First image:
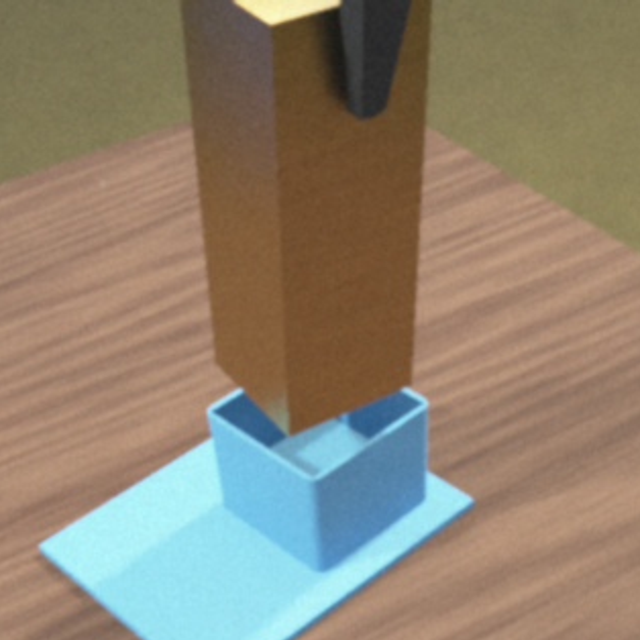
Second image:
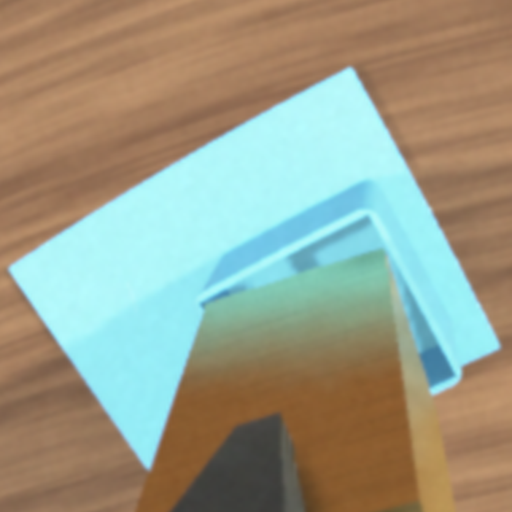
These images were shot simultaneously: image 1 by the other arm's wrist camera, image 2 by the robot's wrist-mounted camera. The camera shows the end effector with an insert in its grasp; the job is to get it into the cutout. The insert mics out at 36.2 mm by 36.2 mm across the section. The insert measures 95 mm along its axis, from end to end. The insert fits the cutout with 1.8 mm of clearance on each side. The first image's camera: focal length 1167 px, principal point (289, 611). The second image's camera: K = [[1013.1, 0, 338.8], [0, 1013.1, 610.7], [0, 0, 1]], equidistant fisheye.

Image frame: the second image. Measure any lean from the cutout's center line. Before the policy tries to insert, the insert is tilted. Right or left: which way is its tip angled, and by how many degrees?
Left, 3 degrees
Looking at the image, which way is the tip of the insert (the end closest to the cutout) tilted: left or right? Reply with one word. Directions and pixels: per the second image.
left
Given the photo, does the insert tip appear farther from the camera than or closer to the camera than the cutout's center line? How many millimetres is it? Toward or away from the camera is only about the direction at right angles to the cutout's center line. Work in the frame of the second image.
0 mm
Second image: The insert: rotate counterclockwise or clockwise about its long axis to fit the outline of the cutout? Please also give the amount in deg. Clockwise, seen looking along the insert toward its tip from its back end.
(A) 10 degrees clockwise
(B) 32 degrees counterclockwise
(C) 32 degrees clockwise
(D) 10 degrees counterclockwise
D
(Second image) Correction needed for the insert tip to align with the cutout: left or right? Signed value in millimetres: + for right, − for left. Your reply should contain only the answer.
0
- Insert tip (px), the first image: (312, 374)
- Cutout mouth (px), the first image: (316, 407)
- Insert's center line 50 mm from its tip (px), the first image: (307, 190)
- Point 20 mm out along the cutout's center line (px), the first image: (311, 342)
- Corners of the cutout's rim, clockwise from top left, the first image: (209, 411), (319, 344), (424, 403), (312, 478)
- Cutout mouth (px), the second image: (328, 338)
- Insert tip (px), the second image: (323, 356)
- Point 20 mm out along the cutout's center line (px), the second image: (323, 373)
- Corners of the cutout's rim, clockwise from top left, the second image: (198, 302), (368, 212), (457, 376), (293, 453)
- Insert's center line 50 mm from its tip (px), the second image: (319, 478)
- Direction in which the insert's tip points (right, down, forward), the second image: [0.00, -0.60, 0.80]
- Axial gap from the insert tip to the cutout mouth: 11 mm
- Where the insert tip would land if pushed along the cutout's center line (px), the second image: (326, 338)
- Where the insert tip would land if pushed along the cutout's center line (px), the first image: (314, 407)
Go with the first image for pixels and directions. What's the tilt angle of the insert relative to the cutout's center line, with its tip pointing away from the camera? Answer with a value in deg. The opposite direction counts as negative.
1
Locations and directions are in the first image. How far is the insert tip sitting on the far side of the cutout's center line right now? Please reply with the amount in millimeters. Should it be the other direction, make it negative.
0
